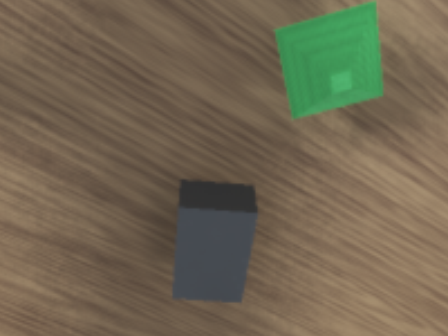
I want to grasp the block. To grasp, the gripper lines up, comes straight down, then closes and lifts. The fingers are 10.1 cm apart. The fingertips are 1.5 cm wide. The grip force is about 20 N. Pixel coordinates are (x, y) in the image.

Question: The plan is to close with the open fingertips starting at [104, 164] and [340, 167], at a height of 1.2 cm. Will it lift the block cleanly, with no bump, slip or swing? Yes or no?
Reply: No
